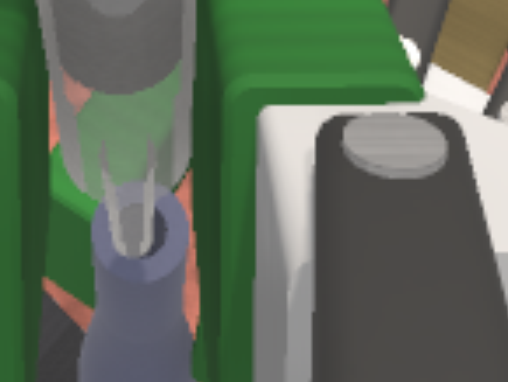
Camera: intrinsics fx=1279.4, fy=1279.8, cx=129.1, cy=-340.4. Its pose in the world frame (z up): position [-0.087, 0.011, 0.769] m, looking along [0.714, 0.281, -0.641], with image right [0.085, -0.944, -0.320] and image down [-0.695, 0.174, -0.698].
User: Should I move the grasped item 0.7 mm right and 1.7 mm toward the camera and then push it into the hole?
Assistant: Not yet. That move goes the wrong way. Shift the grasped item 0.7 mm right and 1.7 mm away from the camera. Then guide it straight in.

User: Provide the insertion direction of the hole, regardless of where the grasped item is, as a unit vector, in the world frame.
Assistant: [0.06, 0.32, -0.94]

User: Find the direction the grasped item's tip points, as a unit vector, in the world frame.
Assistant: [0.07, 0.30, -0.95]

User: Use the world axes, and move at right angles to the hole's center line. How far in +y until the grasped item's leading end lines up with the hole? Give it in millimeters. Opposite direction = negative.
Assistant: -0.6

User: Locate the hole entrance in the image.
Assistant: (140, 230)

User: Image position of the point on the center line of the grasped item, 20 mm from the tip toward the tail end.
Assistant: (127, 155)

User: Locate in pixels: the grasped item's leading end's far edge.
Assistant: (132, 216)

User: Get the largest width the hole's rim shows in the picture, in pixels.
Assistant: 56 px

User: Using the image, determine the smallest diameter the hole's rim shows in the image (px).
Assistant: 54 px

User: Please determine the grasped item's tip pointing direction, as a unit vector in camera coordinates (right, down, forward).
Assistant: [0.02, 0.67, 0.74]

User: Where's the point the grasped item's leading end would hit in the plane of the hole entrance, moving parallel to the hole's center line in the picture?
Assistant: (132, 248)

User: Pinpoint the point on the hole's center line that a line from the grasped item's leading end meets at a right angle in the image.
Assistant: (140, 218)
